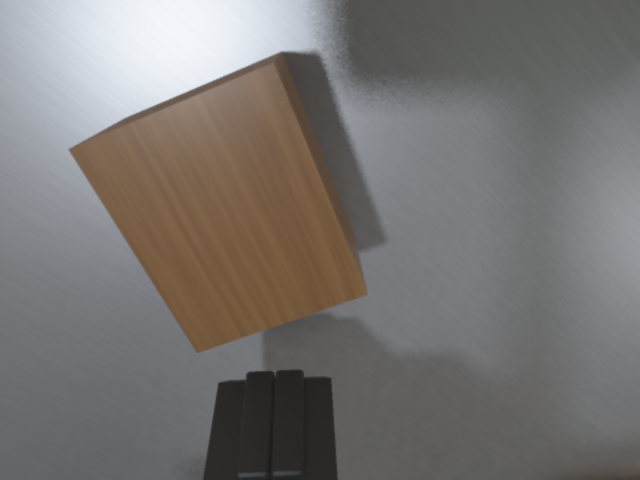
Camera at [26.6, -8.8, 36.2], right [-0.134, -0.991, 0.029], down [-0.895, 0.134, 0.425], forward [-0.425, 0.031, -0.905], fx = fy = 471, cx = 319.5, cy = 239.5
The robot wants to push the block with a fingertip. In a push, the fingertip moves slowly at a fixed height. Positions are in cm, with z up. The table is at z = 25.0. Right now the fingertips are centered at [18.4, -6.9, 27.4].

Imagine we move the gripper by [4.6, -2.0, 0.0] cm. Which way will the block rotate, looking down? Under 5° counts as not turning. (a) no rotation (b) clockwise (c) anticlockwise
c

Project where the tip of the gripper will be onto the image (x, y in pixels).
[336, 215]

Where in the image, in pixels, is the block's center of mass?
[239, 201]
